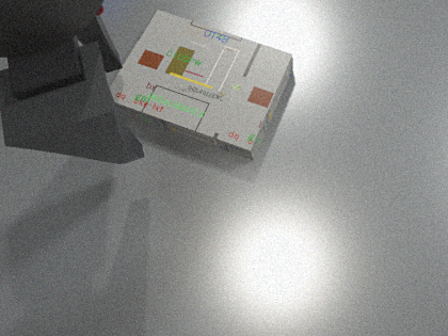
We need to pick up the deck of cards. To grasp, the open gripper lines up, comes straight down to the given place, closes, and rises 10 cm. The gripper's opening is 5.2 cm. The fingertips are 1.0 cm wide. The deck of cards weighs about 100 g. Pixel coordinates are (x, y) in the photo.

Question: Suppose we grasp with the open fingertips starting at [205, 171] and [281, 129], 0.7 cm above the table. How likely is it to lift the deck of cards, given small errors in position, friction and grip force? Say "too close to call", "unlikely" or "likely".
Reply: unlikely
